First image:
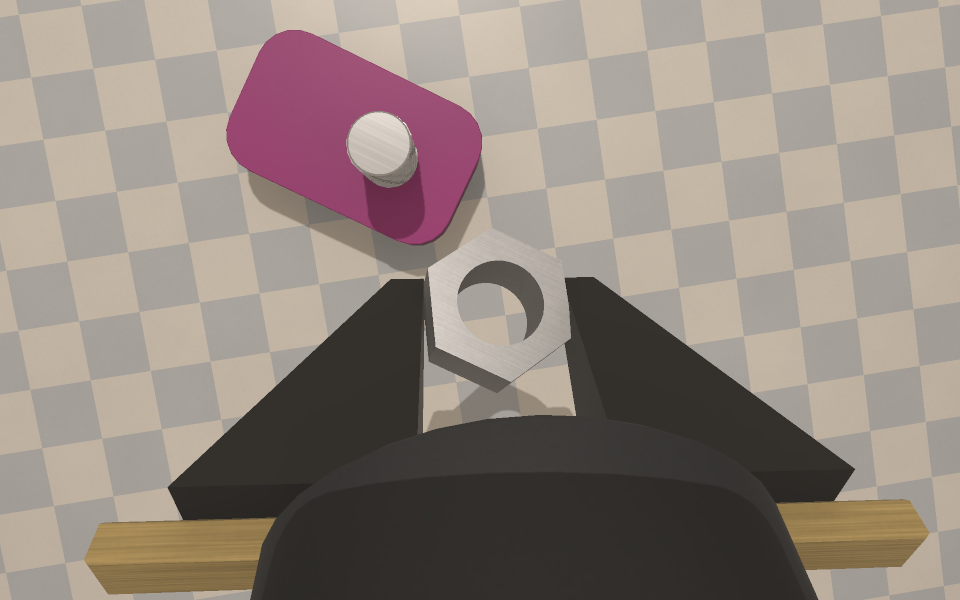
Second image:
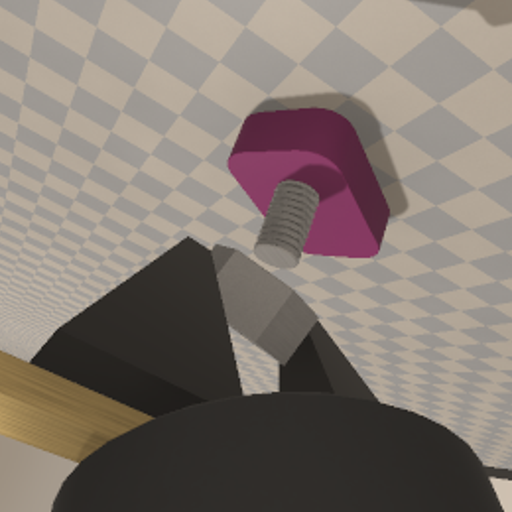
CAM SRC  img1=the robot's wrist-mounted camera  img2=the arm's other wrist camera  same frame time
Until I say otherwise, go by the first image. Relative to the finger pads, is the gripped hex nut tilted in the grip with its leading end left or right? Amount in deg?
7° left
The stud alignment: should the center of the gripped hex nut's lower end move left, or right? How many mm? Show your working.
Leading end at [487, 321], stud at [378, 143]
Gap along the axis ≈ 25.9 mm
Pushed straight on, it lands at [482, 311]
Its miss has a component of 103.1 px right
Scale that way ≈ 4.18 px/mm
Offset = 103.1 / 4.18 = 24.7 mm
=> 24.7 mm left
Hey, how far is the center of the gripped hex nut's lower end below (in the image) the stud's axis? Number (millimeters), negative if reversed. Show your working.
Leading end at [487, 321], stud at [378, 143]
Gap along the axis ≈ 25.9 mm
Pushed straight on, it lands at [482, 311]
Its miss has a component of 167.5 px down in the image
Scale that way ≈ 4.19 px/mm
Offset = 167.5 / 4.19 = 40.0 mm
=> 40.0
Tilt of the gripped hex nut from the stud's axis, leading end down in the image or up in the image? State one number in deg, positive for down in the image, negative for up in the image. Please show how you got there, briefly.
Leading end at [487, 321]
10 mm back along its center line: [497, 307]
If it were straight, that would be at [490, 326]
The difference has a component of 18.1 px up in the image
At about 5.29 px/mm, that's 18.1 / 5.29 = 3.4 mm
Its back end leans asin(3.4 / 10) = 20° that way, so its leading end points down in the image
=> 20
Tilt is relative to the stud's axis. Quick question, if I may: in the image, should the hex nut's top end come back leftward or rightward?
It should come back 8° leftward.
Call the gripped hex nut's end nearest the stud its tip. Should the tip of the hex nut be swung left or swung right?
It should be swung right.
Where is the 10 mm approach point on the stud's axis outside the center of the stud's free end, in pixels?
[373, 135]
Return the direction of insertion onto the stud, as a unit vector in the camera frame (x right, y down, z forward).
[-0.04, -0.06, 1.00]
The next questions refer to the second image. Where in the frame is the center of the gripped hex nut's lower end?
[267, 279]
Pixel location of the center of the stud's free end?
[275, 258]
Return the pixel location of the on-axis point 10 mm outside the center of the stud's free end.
[265, 285]
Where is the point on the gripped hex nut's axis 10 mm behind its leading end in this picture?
[241, 314]
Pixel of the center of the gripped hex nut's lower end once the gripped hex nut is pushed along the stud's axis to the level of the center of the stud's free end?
[299, 186]
